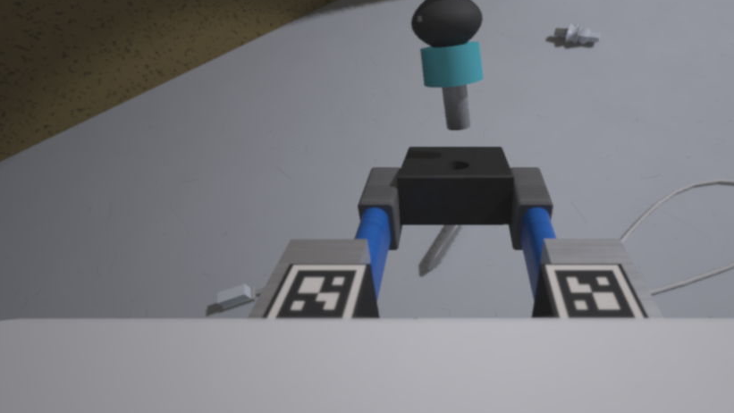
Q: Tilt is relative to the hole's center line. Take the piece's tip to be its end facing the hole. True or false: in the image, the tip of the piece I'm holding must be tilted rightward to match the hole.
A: False

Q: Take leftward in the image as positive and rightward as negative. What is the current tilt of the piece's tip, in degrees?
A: -6°

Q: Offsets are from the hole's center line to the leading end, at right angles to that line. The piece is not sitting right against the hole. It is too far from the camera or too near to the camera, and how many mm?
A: Too far from the camera, by 9.1 mm.

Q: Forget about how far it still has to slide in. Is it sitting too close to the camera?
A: No

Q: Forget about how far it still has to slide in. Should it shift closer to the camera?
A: Yes

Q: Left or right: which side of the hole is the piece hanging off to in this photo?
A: right

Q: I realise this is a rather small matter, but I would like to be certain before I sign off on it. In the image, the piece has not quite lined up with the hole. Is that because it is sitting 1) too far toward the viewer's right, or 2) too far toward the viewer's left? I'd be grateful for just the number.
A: 1

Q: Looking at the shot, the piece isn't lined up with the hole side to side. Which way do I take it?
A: Left
